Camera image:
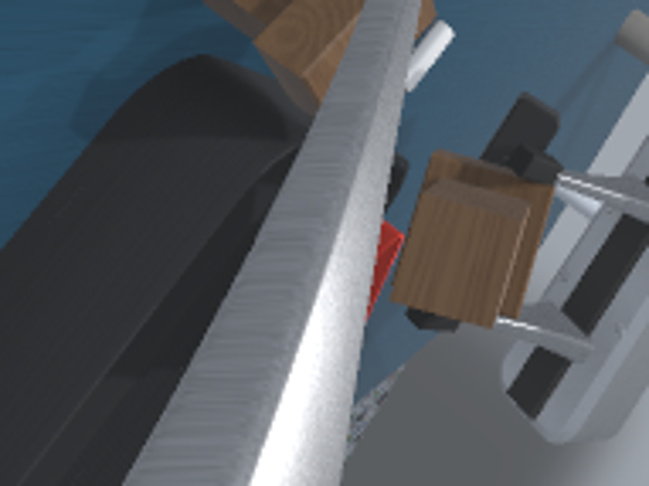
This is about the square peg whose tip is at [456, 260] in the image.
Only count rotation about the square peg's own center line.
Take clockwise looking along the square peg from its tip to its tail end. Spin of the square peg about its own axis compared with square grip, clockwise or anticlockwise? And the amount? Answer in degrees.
anticlockwise, 19°
